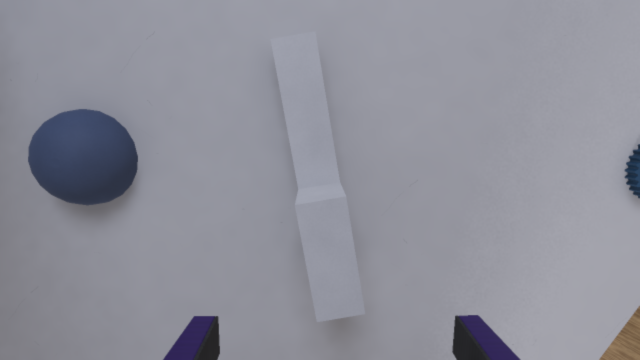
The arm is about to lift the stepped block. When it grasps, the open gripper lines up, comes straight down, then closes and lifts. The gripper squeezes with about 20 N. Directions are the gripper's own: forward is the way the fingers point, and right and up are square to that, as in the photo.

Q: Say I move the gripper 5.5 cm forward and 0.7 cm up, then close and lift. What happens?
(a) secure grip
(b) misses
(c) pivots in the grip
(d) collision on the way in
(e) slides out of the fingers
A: a

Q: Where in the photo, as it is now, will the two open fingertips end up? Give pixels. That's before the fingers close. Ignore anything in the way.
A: (244, 263) and (414, 263)

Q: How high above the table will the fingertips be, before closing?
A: 3.7 cm
